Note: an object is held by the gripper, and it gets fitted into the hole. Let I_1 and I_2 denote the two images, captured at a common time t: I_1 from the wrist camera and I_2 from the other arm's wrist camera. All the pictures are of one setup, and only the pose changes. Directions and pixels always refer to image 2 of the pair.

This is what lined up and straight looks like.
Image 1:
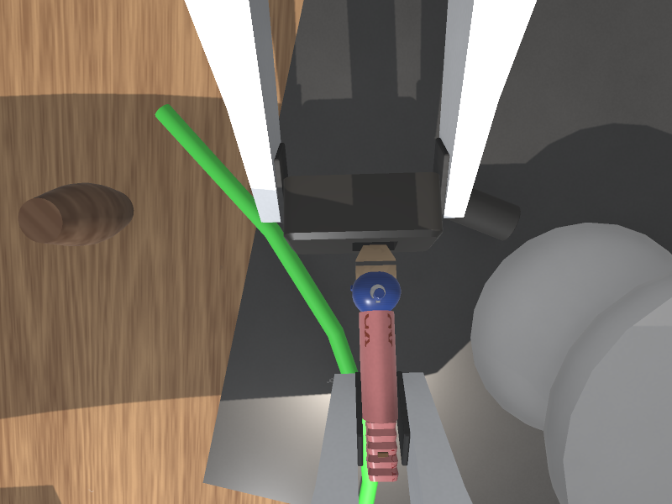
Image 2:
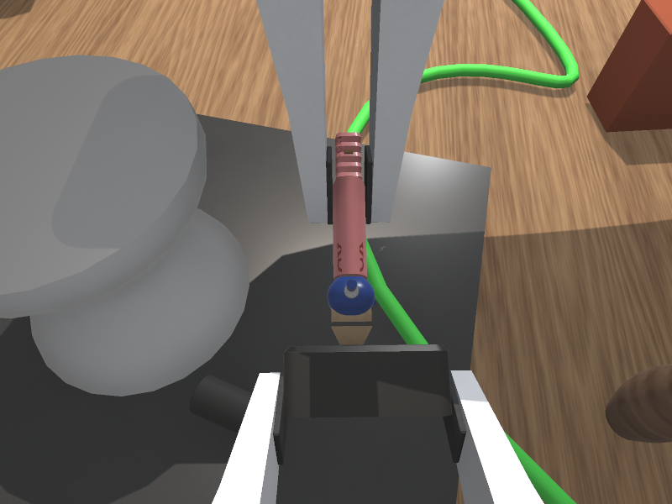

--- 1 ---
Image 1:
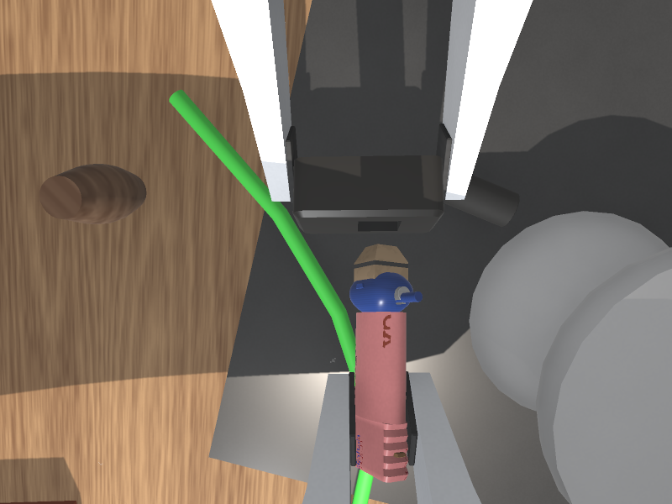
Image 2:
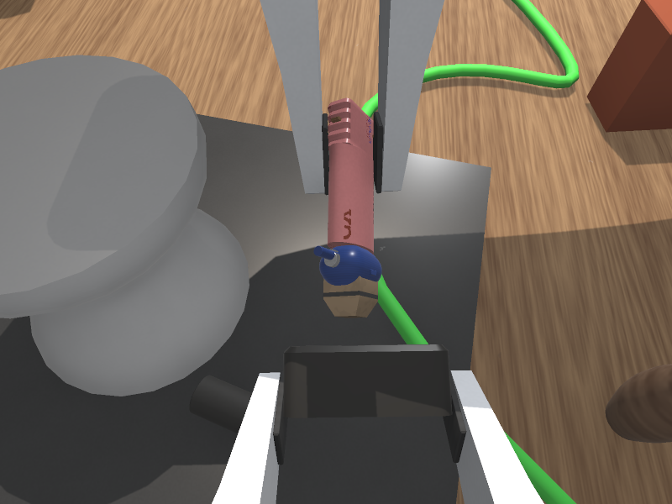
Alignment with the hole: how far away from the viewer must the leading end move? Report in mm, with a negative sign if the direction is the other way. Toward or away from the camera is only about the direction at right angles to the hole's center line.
6.0
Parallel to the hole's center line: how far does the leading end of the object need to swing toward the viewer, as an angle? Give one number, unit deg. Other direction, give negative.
-1
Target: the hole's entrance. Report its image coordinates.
[351, 345]
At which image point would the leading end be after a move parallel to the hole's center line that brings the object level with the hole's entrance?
[351, 345]
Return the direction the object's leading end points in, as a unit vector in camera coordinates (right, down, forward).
[-0.02, 0.98, -0.21]
